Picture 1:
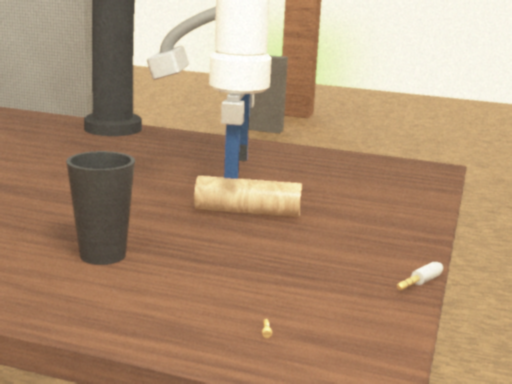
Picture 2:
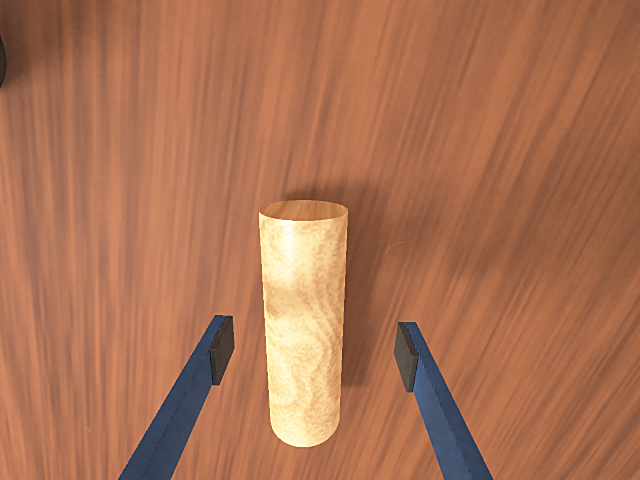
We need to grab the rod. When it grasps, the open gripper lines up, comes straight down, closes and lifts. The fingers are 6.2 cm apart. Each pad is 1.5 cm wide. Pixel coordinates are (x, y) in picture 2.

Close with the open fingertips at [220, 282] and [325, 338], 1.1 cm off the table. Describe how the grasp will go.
A finger hits the rod on the way in.
